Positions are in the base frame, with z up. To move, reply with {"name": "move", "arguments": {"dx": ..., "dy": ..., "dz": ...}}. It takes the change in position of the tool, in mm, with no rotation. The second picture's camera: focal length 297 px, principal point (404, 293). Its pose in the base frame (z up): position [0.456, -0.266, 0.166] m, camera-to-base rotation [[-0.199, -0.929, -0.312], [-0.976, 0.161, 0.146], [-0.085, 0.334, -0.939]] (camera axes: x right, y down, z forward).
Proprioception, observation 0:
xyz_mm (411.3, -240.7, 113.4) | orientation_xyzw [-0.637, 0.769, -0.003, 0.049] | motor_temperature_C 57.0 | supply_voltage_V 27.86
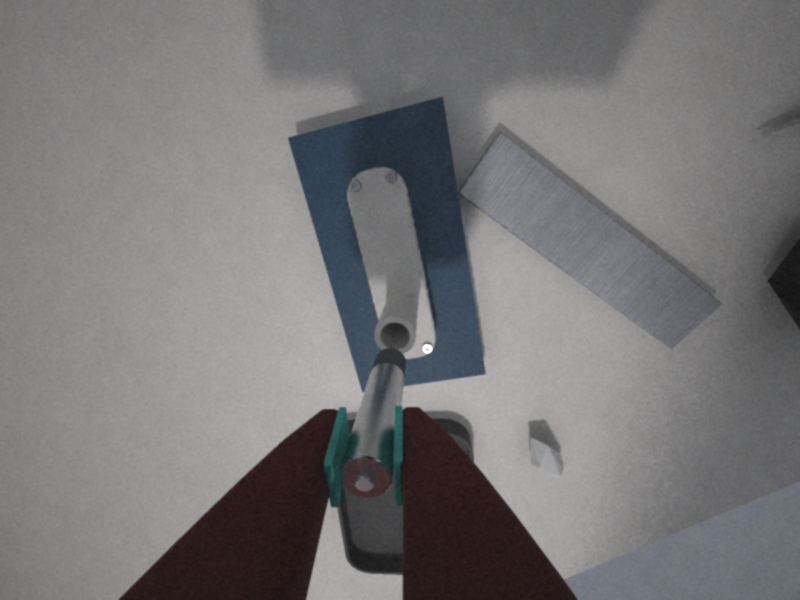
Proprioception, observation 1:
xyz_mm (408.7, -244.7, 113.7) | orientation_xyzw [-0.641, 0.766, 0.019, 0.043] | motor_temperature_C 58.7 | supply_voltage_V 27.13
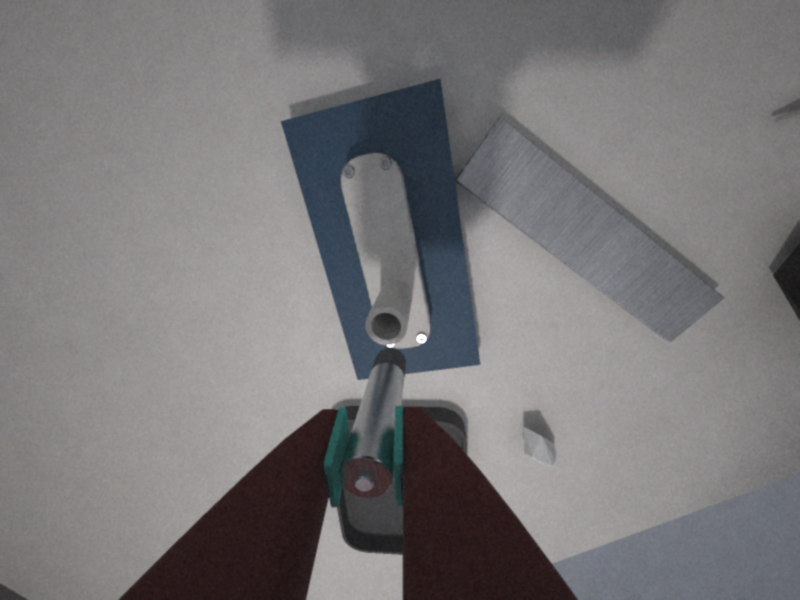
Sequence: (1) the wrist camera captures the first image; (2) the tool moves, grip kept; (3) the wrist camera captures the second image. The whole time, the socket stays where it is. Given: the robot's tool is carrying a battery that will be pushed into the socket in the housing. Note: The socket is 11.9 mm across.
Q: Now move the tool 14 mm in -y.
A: {"name": "move", "arguments": {"dx": 0.0, "dy": -14.0, "dz": 0.0}}
